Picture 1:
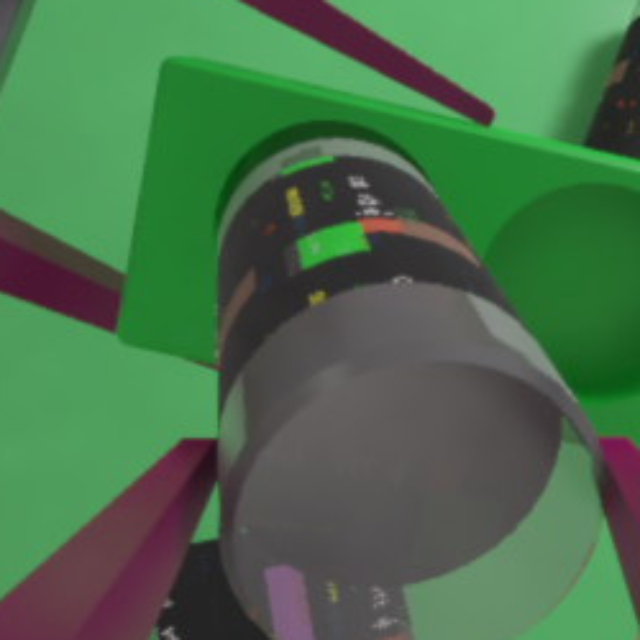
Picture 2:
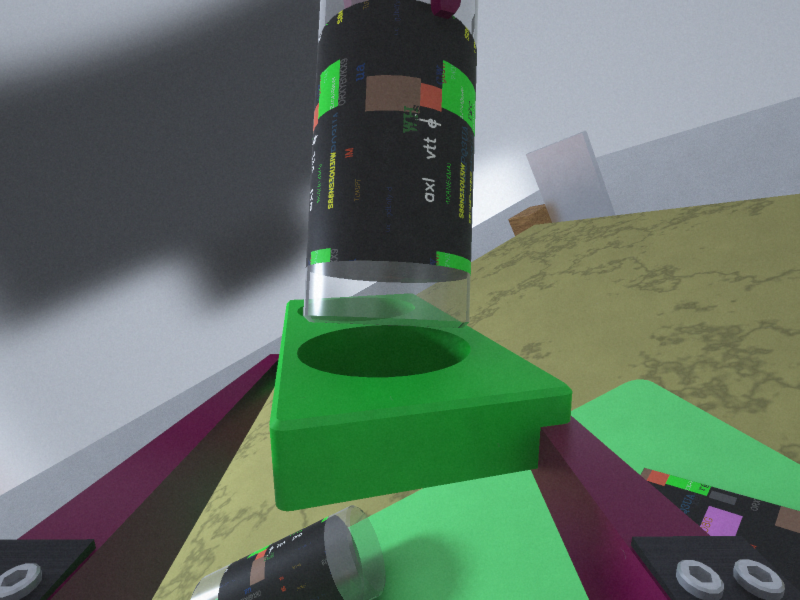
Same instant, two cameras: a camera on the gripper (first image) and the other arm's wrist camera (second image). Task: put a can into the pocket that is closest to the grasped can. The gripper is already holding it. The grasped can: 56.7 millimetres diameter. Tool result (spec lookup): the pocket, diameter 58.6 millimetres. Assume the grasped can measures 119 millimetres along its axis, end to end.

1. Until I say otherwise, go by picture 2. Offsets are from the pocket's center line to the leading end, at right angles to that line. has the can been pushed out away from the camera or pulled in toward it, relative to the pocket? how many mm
pushed out away from the camera, 2.6 mm
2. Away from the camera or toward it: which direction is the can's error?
Away from the camera.
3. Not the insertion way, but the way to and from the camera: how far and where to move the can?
2.6 mm closer to the camera
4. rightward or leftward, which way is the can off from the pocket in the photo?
rightward
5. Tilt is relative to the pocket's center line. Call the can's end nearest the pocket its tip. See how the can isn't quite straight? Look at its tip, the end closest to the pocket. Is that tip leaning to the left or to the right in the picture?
Left
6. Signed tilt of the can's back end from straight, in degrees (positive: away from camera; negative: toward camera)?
+14.0°
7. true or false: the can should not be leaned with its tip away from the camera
false
